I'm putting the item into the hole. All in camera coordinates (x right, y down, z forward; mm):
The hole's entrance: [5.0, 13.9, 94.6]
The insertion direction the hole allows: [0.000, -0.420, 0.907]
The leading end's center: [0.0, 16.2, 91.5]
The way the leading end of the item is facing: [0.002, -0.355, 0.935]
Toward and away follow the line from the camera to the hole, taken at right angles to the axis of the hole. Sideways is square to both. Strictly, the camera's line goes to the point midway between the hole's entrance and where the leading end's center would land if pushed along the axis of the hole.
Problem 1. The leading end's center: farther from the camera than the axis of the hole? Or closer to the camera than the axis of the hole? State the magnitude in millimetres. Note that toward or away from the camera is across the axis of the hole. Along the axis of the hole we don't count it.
Farther, 0.5 mm
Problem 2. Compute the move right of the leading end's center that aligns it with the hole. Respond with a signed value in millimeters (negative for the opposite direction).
5.0
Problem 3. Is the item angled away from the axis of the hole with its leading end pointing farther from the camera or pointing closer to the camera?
Farther
